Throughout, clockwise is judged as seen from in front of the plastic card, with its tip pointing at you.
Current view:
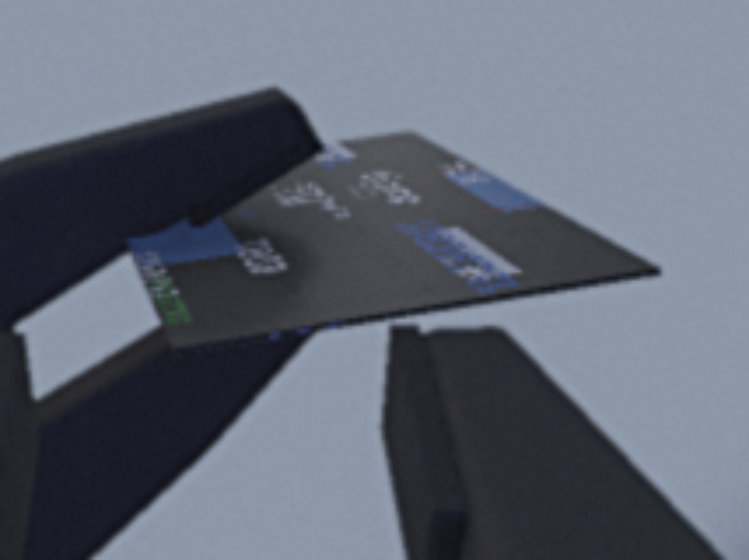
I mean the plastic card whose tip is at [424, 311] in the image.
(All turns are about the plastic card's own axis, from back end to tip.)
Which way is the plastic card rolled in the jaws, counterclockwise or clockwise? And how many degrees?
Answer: Clockwise, 25 degrees
